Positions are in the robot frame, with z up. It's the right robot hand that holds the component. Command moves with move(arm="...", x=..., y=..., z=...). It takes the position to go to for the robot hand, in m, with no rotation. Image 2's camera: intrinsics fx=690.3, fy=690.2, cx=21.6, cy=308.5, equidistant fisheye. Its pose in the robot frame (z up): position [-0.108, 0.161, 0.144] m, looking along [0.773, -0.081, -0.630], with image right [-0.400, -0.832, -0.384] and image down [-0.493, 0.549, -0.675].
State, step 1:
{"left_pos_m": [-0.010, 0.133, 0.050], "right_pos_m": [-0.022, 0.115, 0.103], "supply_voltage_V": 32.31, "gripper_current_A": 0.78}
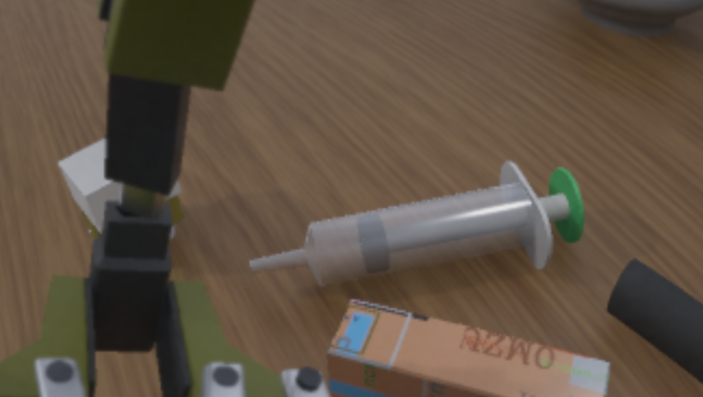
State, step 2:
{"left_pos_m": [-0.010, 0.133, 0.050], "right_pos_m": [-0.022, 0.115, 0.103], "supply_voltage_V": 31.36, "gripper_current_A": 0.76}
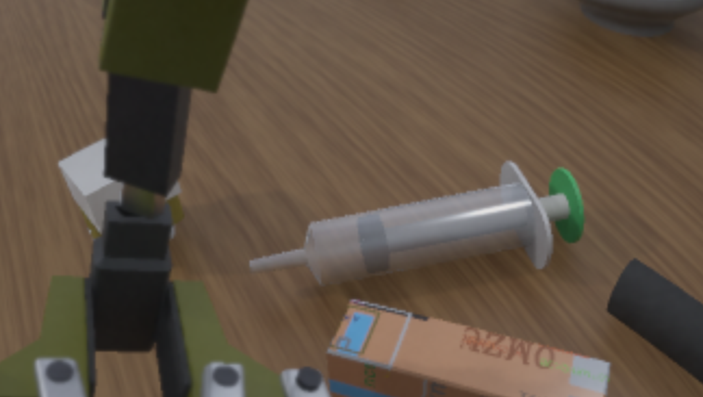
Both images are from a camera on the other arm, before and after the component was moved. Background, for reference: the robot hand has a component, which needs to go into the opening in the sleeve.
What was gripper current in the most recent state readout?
0.76 A

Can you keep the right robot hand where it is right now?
move(arm="right", x=-0.022, y=0.115, z=0.103)
